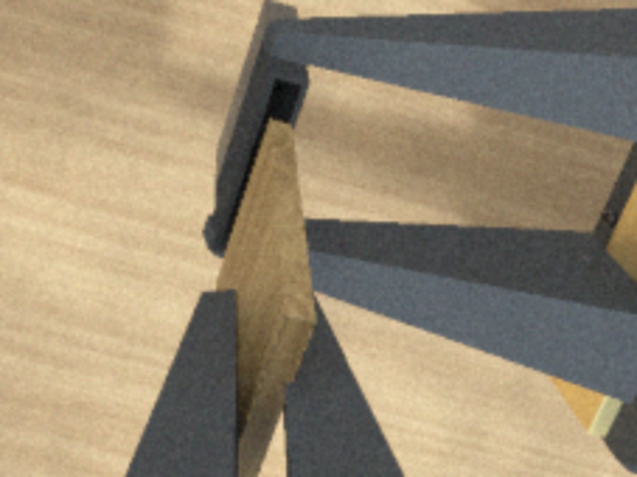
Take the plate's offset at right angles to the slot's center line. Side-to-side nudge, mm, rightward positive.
1.7 mm

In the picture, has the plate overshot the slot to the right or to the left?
It has overshot to the left.

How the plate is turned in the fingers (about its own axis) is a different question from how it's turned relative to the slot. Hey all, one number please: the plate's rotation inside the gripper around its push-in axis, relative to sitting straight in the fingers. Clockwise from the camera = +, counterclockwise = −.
18°

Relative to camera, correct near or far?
Near

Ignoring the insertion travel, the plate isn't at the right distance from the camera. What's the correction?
Bring it closer to the camera.

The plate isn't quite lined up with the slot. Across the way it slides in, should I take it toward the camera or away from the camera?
toward
